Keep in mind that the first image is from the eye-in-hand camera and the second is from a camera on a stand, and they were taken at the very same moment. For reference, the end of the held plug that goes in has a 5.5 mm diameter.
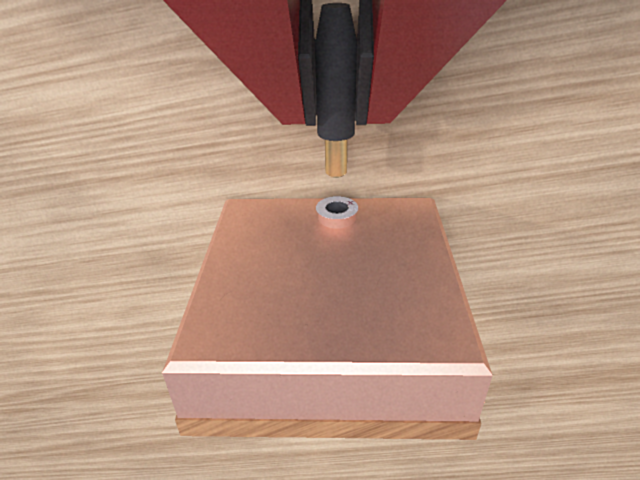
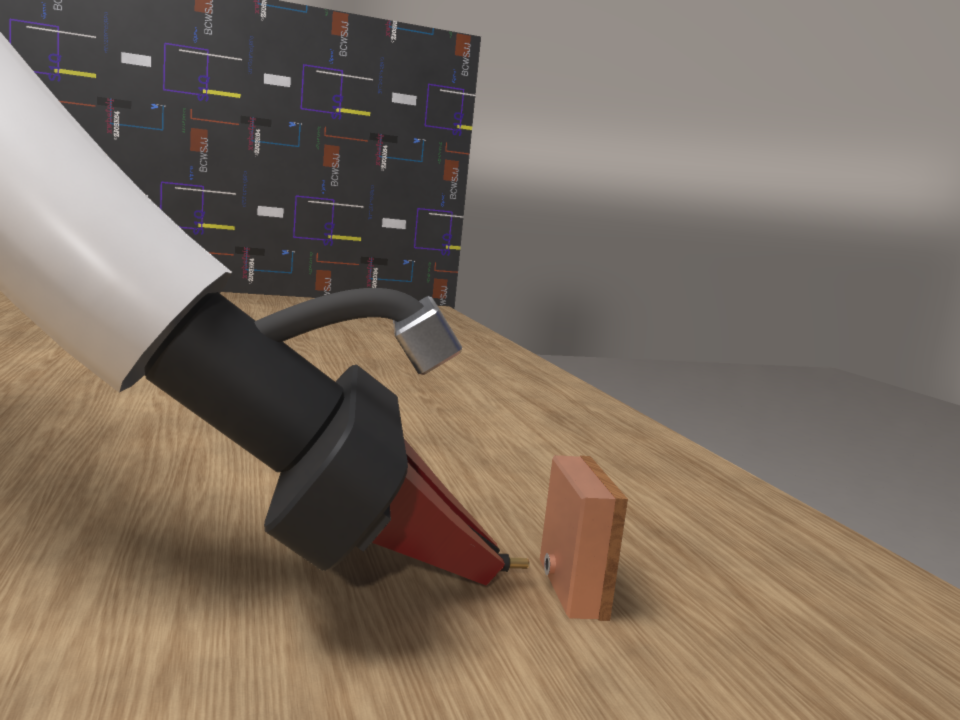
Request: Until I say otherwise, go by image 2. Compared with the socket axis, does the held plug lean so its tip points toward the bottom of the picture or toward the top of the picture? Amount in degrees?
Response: 0.0 deg
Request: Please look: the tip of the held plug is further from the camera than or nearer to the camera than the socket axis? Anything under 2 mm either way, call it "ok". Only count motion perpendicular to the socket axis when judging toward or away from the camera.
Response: ok
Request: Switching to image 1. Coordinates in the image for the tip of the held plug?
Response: (336, 174)
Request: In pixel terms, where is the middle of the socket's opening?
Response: (337, 207)
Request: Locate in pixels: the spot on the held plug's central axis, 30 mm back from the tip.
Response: (335, 49)
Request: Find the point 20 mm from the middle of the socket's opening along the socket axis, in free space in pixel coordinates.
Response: (336, 136)
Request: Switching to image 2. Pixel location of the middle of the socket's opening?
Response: (547, 564)
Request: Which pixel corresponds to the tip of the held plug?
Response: (528, 563)
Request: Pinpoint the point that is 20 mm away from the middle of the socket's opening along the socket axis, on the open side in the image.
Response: (509, 562)
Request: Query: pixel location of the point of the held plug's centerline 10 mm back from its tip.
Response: (509, 562)
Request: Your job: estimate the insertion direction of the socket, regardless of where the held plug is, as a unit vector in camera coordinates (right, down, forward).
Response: [0.99, 0.07, 0.15]
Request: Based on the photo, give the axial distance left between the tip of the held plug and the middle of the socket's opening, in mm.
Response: 10 mm
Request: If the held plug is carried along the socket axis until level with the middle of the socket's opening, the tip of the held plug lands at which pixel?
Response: (547, 564)
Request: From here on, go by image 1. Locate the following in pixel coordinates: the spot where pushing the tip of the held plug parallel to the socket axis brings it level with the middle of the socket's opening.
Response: (336, 207)
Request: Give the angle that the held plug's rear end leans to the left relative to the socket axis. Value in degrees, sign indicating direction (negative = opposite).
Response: 0.0
